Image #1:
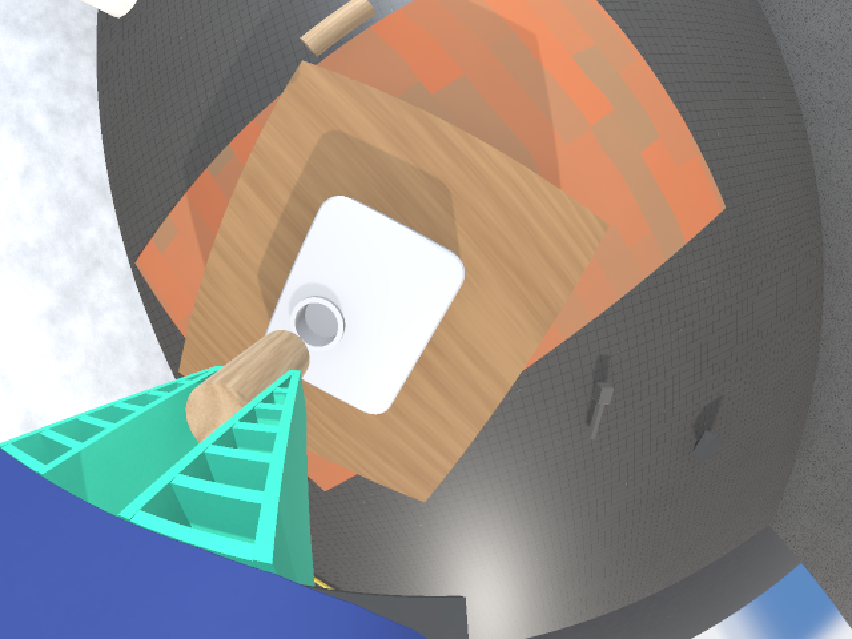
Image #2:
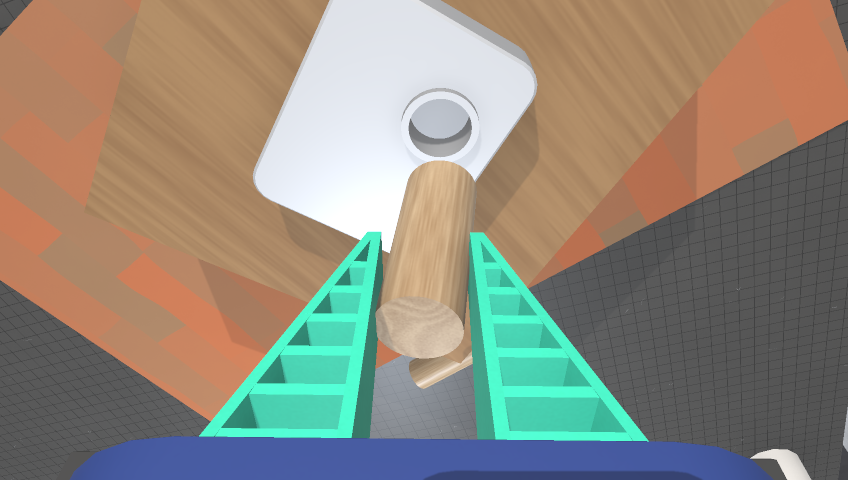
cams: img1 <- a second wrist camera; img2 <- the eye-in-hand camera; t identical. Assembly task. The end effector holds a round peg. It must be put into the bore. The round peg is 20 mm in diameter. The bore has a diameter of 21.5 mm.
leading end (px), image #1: (283, 357)
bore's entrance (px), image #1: (316, 325)
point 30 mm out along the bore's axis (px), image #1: (292, 347)
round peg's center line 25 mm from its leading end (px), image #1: (260, 381)
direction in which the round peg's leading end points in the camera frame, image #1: [-0.10, -0.19, 0.98]
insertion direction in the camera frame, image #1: [0.02, -0.27, 0.96]
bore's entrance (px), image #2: (440, 128)
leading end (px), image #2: (441, 190)
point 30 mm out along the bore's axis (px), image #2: (441, 172)
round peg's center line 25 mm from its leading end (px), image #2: (431, 247)
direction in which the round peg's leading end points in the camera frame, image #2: [0.12, -0.64, 0.76]
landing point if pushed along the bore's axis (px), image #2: (439, 128)
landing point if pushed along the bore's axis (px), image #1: (316, 325)
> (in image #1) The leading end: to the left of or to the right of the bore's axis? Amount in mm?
0.2 mm right
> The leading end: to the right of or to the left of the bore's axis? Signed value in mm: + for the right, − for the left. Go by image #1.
0.2
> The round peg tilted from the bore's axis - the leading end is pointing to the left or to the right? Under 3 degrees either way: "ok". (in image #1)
left
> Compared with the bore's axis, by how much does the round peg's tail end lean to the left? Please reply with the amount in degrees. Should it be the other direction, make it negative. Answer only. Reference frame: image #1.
-6
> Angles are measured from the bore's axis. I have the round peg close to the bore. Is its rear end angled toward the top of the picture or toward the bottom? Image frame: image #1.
Top
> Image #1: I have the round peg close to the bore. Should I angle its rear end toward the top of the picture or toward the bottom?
Bottom
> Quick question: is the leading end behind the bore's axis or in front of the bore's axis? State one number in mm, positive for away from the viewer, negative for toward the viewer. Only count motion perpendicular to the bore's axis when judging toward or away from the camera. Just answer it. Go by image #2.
-0.1
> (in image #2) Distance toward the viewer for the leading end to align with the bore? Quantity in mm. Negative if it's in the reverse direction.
-0.1
